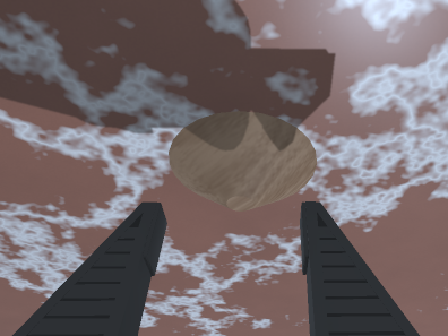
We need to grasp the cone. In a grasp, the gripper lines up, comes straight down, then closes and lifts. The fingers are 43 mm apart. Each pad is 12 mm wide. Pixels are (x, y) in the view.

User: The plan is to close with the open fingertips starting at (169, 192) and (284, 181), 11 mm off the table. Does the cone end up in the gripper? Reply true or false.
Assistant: false
